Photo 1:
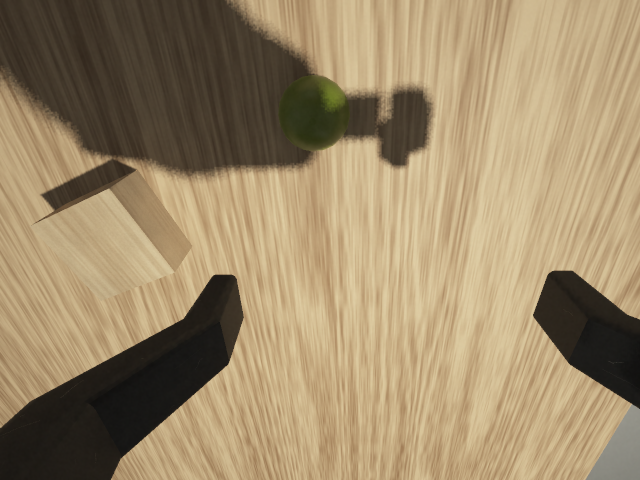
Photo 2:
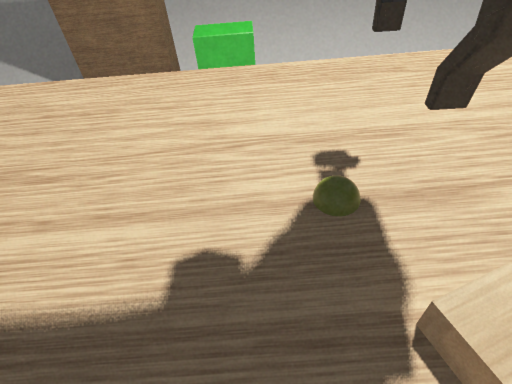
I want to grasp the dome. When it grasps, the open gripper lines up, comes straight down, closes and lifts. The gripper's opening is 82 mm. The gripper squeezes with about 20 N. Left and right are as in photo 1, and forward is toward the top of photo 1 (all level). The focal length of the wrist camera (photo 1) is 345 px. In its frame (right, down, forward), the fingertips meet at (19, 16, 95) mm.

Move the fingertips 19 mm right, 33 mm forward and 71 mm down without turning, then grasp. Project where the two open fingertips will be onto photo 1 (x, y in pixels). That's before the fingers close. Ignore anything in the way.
(315, 122) and (519, 117)

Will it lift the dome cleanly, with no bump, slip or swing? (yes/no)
no

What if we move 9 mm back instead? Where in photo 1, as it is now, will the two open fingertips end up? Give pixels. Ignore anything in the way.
(244, 323) and (529, 321)

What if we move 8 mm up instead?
(233, 317) and (556, 314)

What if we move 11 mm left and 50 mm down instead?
(239, 219) and (444, 215)

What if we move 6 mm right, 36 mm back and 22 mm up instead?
(257, 454) and (561, 456)

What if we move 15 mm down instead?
(250, 268) and (514, 265)

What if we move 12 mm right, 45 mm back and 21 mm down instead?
(296, 353) and (507, 352)
